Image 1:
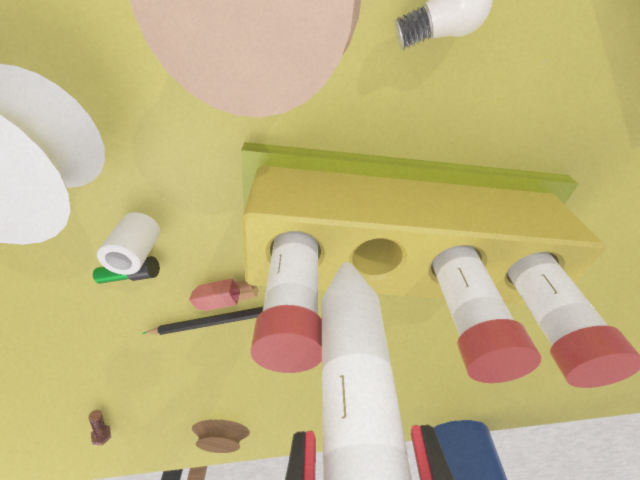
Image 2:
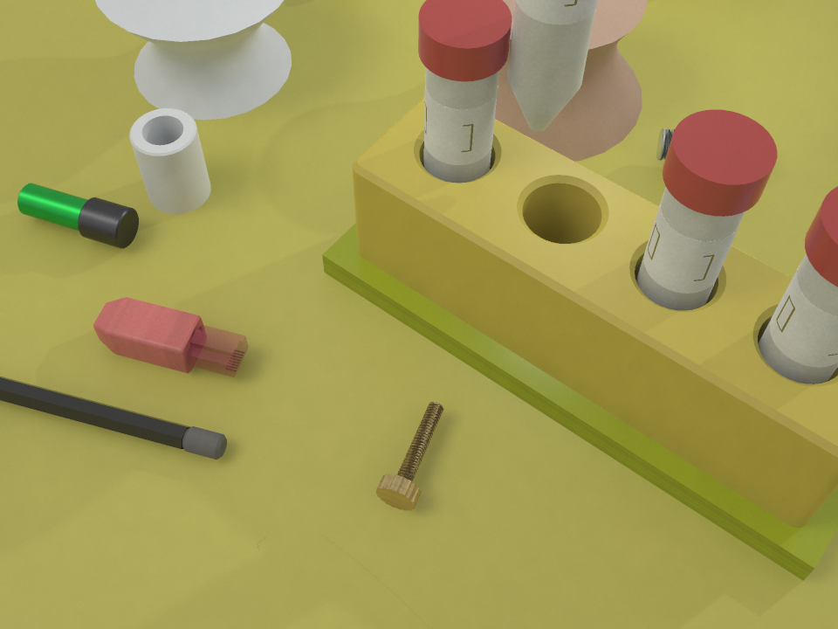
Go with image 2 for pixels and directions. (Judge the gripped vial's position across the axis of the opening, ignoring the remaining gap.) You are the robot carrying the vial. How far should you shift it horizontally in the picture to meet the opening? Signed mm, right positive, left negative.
+10.9 mm

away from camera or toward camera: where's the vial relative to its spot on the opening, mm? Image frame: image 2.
away from camera, 15.8 mm
